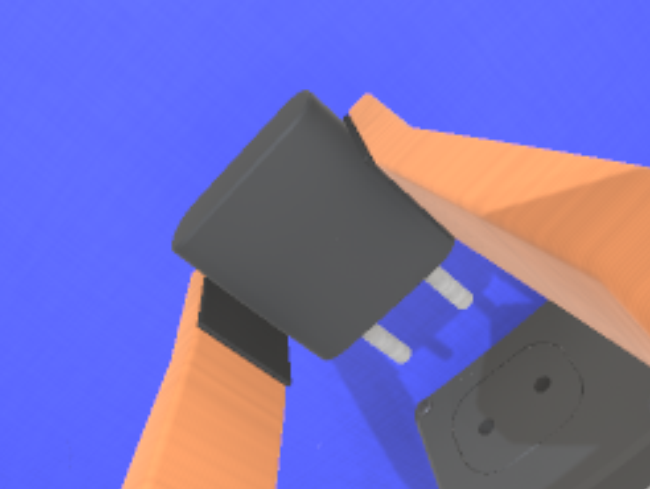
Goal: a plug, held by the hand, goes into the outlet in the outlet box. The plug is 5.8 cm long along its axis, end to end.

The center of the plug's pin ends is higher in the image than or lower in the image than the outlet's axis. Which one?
Higher

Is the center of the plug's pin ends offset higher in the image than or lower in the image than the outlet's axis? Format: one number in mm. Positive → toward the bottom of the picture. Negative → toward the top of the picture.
-1.4

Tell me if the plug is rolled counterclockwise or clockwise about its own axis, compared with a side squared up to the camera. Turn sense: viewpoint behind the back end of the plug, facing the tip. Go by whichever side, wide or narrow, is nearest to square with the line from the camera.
Clockwise

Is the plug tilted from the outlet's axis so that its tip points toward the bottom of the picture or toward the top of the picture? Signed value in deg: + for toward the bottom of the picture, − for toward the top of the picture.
-2

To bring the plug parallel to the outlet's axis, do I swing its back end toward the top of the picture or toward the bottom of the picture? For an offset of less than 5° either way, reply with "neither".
neither

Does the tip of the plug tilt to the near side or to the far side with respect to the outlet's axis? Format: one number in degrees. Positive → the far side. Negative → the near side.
-3

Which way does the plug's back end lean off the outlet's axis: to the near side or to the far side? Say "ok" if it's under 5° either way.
ok

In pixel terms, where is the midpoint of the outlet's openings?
[514, 406]

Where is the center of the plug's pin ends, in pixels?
[435, 330]

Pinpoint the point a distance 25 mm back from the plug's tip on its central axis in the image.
[359, 269]

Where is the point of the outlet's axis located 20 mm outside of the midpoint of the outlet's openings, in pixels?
[474, 372]

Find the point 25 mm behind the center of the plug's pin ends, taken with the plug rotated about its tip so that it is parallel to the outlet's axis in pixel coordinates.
[364, 267]

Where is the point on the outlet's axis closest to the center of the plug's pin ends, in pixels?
[428, 332]

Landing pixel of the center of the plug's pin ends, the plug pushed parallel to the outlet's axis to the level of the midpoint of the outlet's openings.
[521, 405]
